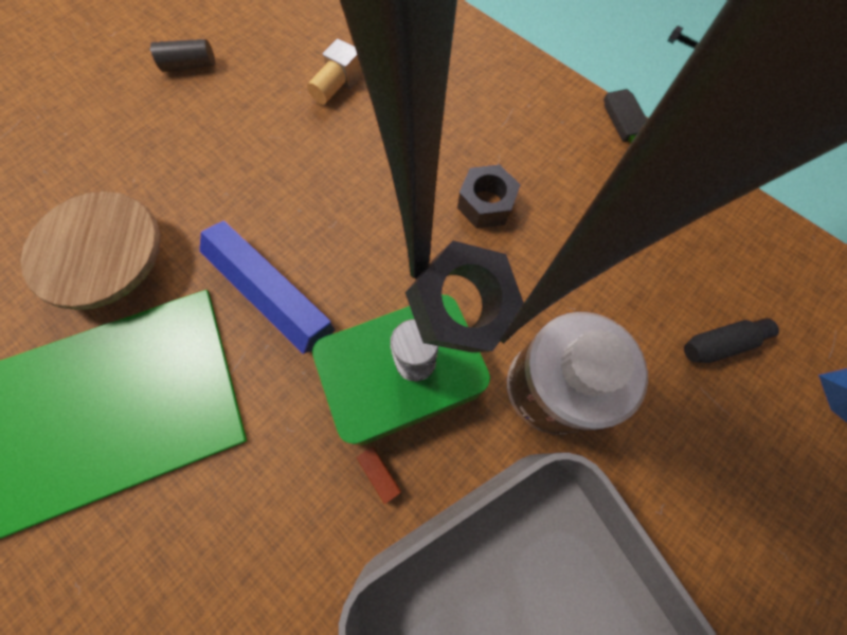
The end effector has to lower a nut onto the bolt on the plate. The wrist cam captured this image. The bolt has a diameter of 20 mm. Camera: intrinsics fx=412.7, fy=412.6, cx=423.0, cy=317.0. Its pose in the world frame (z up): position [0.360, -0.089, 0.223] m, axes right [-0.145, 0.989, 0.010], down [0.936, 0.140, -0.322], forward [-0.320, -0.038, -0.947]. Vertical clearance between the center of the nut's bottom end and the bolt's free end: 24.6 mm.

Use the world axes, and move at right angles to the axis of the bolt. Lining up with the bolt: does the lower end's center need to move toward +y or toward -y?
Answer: -y
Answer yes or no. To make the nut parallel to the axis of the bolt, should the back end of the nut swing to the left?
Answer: Yes
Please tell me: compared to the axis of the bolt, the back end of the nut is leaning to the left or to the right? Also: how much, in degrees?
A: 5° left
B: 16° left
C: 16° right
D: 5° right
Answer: C
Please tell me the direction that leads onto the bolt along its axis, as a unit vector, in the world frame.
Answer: [0.00, 0.00, -1.00]
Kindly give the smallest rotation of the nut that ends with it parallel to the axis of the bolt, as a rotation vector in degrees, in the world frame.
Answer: [16, -9, 0]
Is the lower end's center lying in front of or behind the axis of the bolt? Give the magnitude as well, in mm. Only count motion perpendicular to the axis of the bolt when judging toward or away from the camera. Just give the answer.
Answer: Behind, 8.5 mm
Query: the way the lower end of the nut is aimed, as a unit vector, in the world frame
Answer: [-0.16, -0.27, -0.95]
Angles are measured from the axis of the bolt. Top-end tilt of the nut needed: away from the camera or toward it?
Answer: The top end needs tilting 10° away from the camera.
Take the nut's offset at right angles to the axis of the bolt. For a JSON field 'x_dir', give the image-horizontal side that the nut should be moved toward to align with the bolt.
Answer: left
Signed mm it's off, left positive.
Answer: -13.5 mm
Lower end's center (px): (454, 303)
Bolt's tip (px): (414, 341)
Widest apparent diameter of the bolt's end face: 45 px
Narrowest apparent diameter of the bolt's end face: 43 px
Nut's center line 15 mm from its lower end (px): (470, 296)
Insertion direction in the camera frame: [-0.01, 0.32, 0.95]
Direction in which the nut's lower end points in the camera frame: [-0.26, 0.12, 0.96]
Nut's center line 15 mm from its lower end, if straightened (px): (458, 287)
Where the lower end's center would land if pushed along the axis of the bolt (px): (450, 324)
